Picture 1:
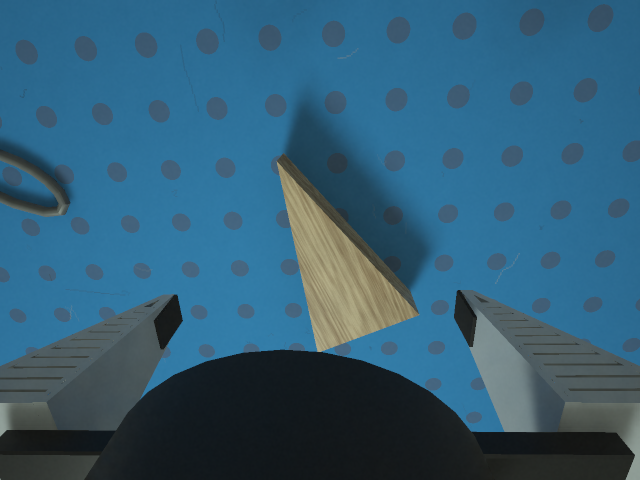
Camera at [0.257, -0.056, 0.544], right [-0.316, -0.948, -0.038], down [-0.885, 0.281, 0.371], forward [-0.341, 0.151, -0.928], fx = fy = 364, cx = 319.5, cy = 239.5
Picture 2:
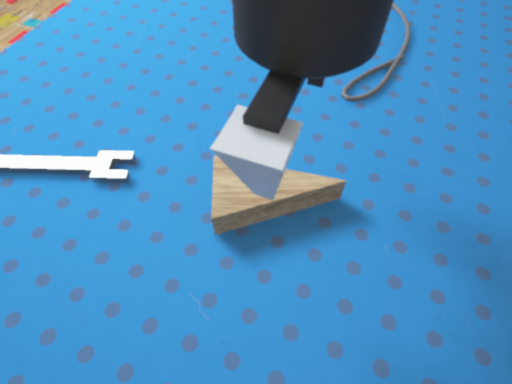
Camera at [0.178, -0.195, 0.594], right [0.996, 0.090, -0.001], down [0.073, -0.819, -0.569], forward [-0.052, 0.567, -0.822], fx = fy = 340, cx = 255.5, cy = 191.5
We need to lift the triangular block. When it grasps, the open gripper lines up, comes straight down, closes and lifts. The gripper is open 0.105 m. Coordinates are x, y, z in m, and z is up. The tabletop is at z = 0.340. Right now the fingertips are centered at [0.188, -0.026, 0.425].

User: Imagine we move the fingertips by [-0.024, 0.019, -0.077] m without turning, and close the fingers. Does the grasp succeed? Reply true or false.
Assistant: false

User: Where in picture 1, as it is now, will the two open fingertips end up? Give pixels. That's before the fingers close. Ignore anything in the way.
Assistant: [219, 278] and [391, 275]

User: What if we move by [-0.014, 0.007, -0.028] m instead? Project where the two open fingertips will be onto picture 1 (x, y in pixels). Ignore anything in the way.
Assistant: [204, 303] and [427, 300]

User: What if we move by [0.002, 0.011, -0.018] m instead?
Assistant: [172, 287] and [415, 283]

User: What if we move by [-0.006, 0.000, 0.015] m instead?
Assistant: [170, 343] and [471, 341]

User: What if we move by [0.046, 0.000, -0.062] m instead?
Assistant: [188, 165] and [398, 158]

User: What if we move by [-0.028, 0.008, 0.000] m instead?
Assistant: [192, 367] and [447, 365]

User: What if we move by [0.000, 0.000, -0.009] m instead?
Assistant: [189, 295] and [448, 291]

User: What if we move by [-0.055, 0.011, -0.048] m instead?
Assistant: [239, 345] and [427, 344]
